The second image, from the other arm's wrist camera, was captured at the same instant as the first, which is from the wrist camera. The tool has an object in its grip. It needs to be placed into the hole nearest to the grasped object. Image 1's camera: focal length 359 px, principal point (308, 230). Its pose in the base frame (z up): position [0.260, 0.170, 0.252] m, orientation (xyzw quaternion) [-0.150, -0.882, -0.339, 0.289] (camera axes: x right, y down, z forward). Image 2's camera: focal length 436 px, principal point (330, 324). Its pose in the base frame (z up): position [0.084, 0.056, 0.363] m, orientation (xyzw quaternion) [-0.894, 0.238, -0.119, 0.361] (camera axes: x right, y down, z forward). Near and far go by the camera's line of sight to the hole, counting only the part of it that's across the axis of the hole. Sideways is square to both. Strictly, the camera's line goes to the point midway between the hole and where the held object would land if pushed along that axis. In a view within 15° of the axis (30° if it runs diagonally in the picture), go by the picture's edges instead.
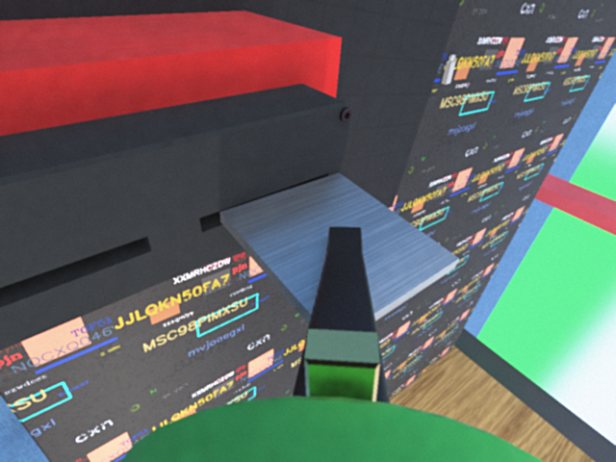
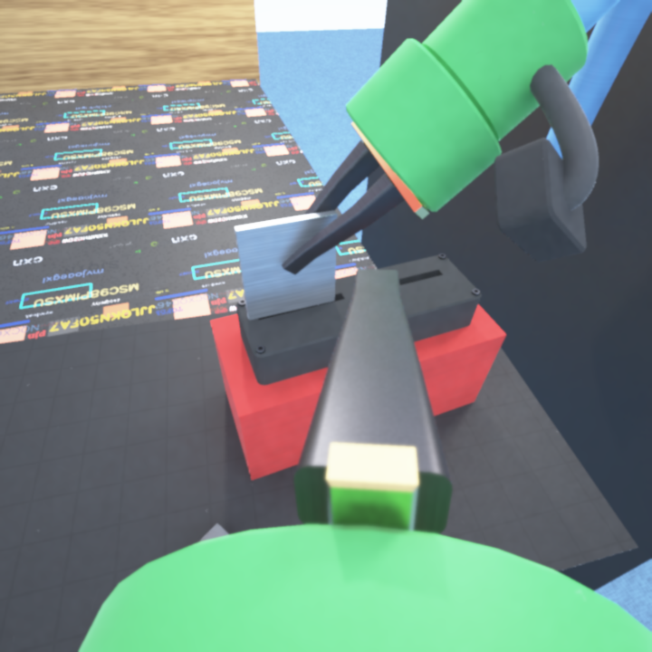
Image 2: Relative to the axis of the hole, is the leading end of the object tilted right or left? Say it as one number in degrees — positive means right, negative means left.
1

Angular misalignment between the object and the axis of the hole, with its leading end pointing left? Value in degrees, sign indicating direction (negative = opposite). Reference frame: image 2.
-1

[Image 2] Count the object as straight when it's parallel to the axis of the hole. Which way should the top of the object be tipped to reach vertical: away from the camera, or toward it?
toward

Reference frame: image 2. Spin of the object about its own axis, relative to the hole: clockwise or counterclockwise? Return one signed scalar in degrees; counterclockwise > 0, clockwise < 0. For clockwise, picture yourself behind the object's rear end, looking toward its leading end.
-1

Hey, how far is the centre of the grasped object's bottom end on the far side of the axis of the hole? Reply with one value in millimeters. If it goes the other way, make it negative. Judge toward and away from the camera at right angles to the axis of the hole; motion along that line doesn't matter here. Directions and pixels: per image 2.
-2.7

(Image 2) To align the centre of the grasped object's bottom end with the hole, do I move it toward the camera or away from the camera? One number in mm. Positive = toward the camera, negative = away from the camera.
-2.7

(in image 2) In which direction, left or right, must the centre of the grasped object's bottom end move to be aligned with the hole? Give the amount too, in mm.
7.3 mm right

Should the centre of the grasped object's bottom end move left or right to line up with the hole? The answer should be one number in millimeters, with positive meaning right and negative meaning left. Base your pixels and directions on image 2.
7.3
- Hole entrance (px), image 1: (270, 200)
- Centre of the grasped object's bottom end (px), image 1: (285, 194)
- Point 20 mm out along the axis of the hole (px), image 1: (296, 221)
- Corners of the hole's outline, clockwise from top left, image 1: (199, 218), (328, 172), (327, 185), (201, 232)
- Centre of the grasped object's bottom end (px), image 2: (291, 308)
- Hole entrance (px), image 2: (301, 306)
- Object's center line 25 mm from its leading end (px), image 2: (290, 281)
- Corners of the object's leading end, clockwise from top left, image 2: (247, 315), (332, 296), (334, 300), (248, 320)
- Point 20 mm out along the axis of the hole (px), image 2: (301, 286)
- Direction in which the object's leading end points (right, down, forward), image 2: [-0.02, 0.74, 0.67]
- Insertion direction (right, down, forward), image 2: [-0.04, 0.70, 0.71]
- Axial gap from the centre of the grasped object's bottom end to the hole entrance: 0.3 mm
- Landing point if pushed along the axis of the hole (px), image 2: (292, 308)
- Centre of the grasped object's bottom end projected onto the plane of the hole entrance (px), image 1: (284, 194)
